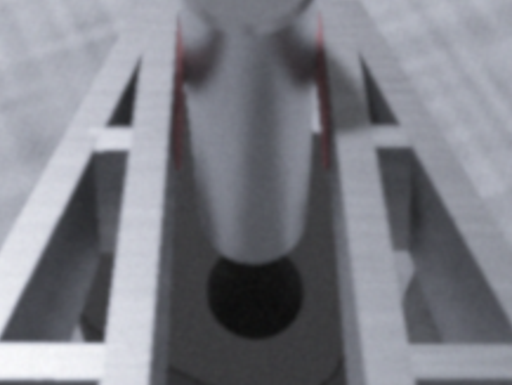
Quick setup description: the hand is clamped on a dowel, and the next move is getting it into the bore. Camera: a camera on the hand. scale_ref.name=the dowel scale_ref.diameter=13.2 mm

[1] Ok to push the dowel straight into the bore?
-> Yes. It's lined up and straight, so guide it straight in.
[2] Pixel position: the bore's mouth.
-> (255, 290)
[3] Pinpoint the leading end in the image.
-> (253, 212)
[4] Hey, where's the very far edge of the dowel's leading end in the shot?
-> (252, 167)
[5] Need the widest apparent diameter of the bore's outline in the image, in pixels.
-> 99 px
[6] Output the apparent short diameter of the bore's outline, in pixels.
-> 96 px
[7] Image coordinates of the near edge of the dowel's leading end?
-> (253, 259)
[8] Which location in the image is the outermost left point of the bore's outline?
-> (206, 291)
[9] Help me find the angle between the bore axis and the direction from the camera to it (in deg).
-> 19°
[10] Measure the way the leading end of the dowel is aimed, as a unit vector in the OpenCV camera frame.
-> [0.06, 0.56, 0.83]
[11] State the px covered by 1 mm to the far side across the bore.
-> 7.2
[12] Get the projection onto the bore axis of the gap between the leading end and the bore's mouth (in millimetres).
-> 29.0 mm
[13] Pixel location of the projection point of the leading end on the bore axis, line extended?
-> (253, 212)
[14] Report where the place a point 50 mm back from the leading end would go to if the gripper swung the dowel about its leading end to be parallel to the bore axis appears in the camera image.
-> (248, 16)
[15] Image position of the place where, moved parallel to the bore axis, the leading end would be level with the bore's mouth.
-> (254, 291)
